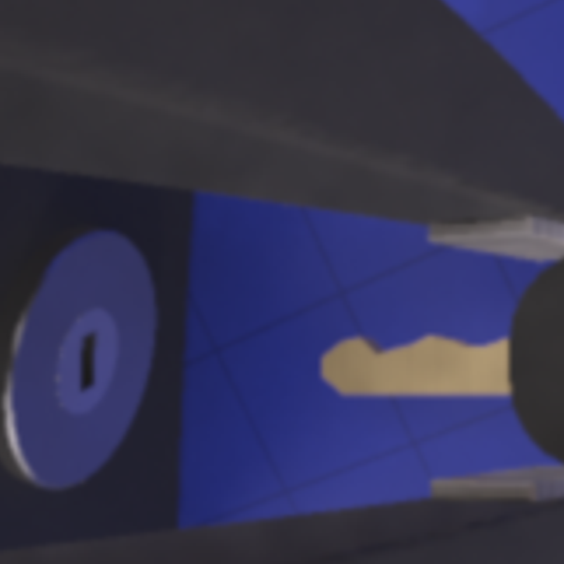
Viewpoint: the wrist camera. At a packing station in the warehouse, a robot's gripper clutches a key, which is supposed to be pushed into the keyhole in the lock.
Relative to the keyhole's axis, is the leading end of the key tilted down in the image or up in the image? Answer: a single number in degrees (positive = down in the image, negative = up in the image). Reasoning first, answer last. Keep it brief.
Leading end at [328, 366]
20 mm back along its center line: [477, 363]
If it were straight, that would be at [487, 406]
The difference has a component of 37.9 px up in the image
At about 8.99 px/mm, that's 37.9 / 8.99 = 4.2 mm
Its rear end leans asin(4.2 / 20) = 12° that way, so its leading end points down in the image
=> 12
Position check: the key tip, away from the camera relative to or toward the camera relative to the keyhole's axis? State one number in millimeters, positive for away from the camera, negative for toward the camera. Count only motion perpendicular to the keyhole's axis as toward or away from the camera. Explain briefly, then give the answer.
Leading end at [328, 366], keyhole at [87, 361]
Gap along the axis ≈ 25.7 mm
Pushed straight in, it lands at [144, 319]
Its miss has a component of 44.2 px away from the camera
Scale that way ≈ 4.19 px/mm
Offset = 44.2 / 4.19 = 10.5 mm
=> 10.5
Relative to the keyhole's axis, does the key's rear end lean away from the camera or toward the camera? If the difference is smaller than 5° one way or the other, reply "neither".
Toward
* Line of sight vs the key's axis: 55°
